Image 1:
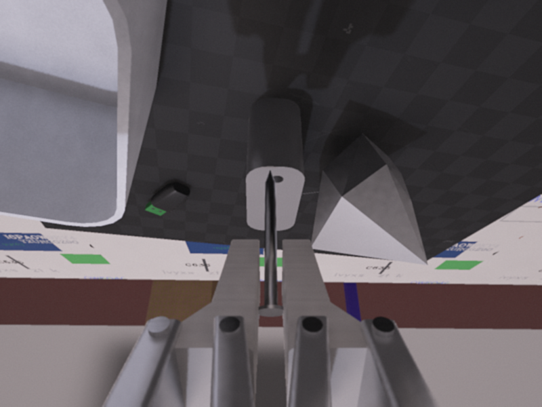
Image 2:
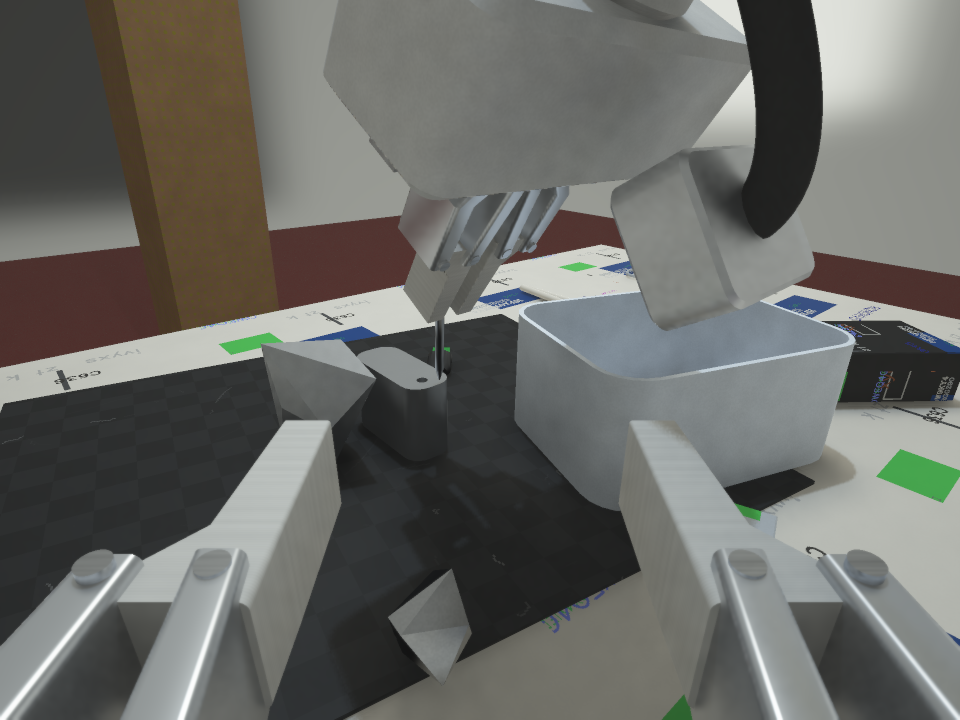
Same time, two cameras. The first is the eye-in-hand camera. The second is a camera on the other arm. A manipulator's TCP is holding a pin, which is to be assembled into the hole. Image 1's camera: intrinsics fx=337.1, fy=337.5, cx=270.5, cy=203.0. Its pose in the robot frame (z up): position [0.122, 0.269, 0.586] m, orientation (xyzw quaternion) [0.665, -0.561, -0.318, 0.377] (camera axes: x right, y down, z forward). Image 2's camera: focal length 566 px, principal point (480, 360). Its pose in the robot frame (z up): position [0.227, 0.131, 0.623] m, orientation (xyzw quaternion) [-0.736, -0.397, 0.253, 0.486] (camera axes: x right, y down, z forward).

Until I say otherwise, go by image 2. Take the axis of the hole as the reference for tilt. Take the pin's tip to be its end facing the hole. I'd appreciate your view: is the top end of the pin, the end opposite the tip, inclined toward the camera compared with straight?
Yes
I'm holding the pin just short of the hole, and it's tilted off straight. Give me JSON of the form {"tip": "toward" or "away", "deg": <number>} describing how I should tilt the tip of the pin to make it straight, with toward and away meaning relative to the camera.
{"tip": "toward", "deg": 2.0}
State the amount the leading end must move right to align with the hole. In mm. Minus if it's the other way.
-8
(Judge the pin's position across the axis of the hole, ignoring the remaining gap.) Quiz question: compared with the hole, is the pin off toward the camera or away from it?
Toward it
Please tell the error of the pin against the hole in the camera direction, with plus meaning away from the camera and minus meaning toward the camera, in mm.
-6 mm
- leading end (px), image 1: (270, 170)
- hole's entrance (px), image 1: (277, 179)
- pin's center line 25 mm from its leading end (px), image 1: (270, 226)
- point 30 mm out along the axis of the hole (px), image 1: (277, 244)
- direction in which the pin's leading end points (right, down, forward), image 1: [-0.01, -0.84, 0.55]
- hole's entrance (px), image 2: (422, 380)
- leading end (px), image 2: (439, 379)
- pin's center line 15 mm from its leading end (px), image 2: (439, 351)
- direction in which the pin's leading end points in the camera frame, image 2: [-0.04, 0.90, 0.43]
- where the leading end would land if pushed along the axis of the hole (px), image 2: (439, 384)
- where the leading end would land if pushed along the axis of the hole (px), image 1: (270, 165)
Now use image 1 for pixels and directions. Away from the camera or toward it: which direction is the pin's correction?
Away from the camera.
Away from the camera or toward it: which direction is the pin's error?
Toward the camera.
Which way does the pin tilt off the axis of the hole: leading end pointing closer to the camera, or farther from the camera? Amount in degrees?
2.3 degrees farther
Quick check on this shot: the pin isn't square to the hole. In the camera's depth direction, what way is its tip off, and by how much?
Away from the camera, 2.3°
